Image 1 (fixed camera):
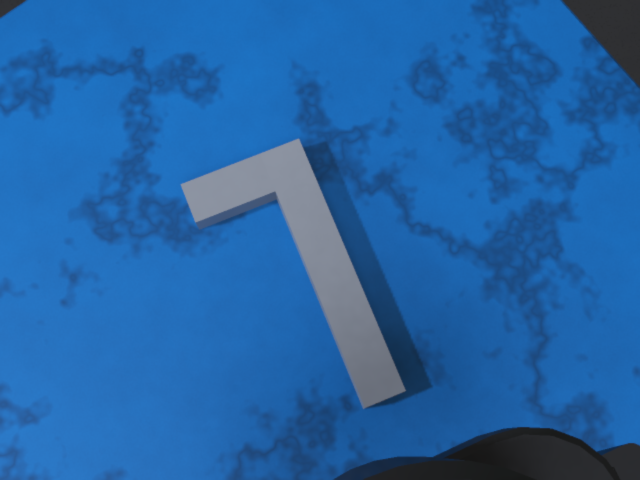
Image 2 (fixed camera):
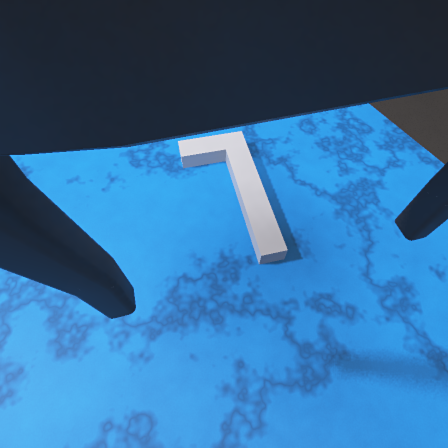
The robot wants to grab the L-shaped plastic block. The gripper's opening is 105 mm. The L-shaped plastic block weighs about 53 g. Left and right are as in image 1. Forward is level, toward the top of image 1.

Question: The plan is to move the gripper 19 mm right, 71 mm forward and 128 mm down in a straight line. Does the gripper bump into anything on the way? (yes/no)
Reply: yes
